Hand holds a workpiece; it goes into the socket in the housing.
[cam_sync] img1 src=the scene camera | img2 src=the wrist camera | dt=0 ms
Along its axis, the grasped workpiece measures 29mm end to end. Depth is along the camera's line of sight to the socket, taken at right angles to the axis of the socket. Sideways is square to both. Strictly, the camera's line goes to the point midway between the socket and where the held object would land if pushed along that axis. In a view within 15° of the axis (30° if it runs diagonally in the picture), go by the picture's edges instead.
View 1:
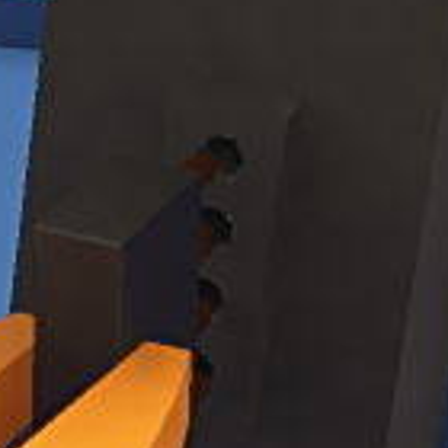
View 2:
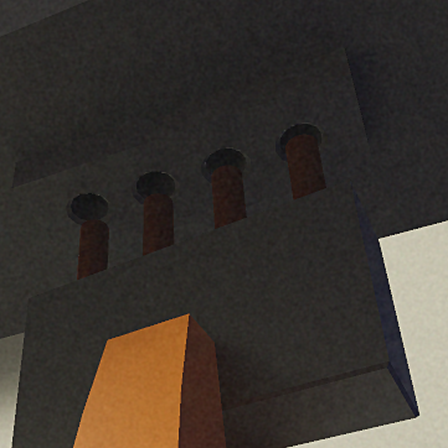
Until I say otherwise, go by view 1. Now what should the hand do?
Turn the workpiece 6 degrees clockwise, as seen from its back end. Then guide it straight in.
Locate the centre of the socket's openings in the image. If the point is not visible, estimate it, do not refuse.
(205, 265)
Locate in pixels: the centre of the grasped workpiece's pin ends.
(200, 277)
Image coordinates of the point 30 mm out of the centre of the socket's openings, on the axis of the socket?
(84, 389)
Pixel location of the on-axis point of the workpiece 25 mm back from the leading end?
(93, 377)
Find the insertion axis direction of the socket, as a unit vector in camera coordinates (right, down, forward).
[0.44, -0.34, 0.83]
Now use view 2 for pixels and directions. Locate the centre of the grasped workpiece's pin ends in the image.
(191, 190)
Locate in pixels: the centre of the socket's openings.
(190, 178)
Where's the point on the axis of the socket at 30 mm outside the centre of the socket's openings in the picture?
(200, 426)
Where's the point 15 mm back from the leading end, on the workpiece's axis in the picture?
(197, 305)
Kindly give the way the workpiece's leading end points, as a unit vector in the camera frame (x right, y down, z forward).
[0.00, -0.82, 0.57]
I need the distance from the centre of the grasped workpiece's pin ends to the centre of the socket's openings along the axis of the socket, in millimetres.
2 mm
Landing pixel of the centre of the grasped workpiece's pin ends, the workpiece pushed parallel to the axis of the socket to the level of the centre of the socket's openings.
(191, 175)
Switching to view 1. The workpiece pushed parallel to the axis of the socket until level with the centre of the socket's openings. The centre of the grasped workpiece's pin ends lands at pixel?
(208, 268)
